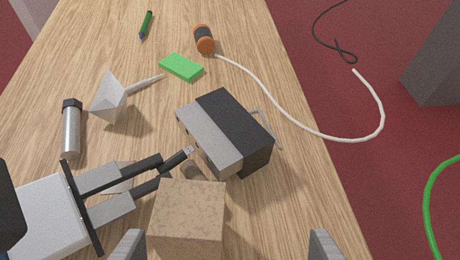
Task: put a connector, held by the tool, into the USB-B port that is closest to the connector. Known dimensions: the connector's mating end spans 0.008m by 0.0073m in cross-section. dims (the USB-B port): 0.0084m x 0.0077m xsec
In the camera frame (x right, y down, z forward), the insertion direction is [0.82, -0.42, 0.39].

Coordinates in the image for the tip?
(193, 147)
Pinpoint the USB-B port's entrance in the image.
(197, 145)
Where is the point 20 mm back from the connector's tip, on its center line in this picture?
(179, 157)
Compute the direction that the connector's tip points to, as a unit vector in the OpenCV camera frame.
[0.80, -0.57, 0.18]
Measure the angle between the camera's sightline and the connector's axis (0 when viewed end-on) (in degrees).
89
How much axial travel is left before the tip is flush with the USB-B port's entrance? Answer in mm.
6.3 mm
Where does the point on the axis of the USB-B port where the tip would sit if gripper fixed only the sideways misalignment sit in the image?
(192, 147)
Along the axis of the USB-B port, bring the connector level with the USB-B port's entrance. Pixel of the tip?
(197, 145)
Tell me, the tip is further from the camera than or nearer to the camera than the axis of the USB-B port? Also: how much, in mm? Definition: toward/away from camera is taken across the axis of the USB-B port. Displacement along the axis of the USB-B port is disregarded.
Hard to tell from this view: probably between 17.0 mm nearer and 3.0 mm further. A closer look or another angle would help.
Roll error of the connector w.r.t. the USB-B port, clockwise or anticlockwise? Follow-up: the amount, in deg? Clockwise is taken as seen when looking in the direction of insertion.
Unclear from this view: probably between 44° clockwise and 28° anticlockwise. A closer look or another angle would help.
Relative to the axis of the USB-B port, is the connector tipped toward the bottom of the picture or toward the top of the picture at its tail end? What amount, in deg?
8° down
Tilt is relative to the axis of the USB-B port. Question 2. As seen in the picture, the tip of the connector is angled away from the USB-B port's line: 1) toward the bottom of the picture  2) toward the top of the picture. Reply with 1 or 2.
2
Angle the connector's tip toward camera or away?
away
